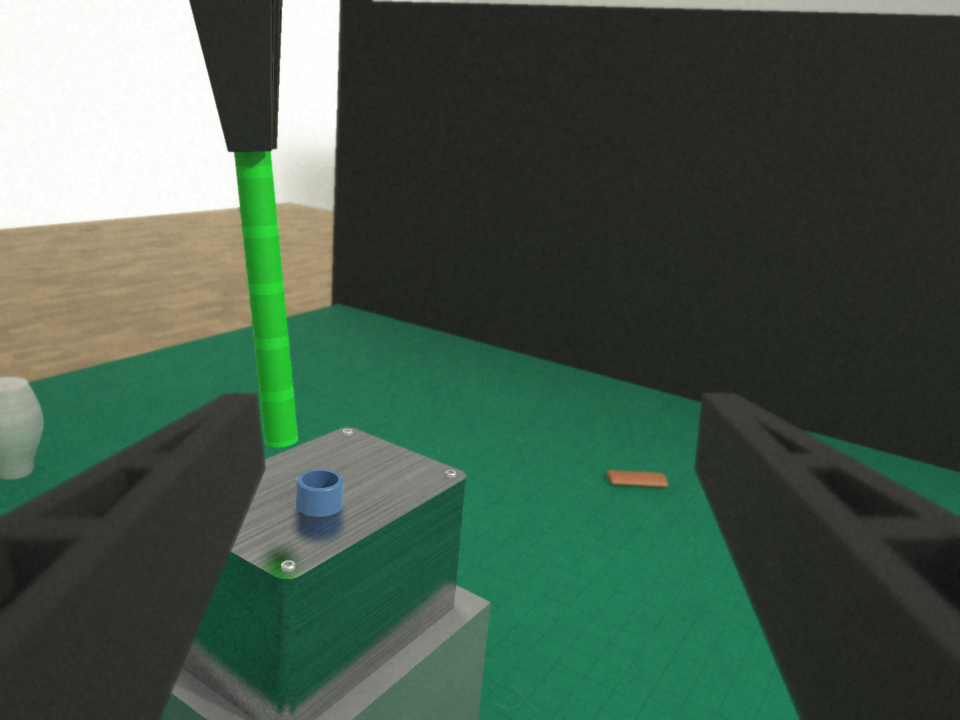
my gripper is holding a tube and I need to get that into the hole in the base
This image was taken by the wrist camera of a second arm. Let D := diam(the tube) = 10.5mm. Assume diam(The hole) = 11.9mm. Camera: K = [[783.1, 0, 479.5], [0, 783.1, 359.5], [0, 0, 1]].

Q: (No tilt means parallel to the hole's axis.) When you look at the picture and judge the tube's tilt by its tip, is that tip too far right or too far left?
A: The tip is too far right.

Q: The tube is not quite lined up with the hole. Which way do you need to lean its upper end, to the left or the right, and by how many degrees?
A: To the right, 6°

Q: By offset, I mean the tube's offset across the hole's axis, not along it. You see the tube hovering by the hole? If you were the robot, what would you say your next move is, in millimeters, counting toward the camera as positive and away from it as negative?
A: +3.5 mm

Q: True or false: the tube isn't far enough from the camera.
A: False

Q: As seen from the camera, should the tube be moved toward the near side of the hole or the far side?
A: near

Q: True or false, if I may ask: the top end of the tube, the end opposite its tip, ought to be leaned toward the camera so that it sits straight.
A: True

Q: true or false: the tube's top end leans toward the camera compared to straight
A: false

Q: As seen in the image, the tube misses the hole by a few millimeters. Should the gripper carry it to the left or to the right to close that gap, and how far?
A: To the right, 12.5 mm

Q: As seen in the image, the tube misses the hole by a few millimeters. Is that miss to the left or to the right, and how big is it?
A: To the left, 12.5 mm
